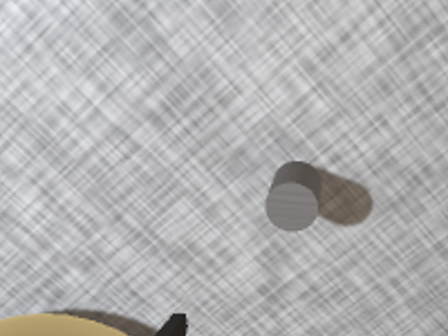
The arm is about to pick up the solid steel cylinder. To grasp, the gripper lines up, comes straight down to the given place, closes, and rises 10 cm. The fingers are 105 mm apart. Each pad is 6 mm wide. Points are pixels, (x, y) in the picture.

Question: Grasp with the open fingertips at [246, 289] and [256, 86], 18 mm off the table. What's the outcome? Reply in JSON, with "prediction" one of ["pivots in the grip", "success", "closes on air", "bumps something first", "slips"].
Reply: {"prediction": "closes on air"}
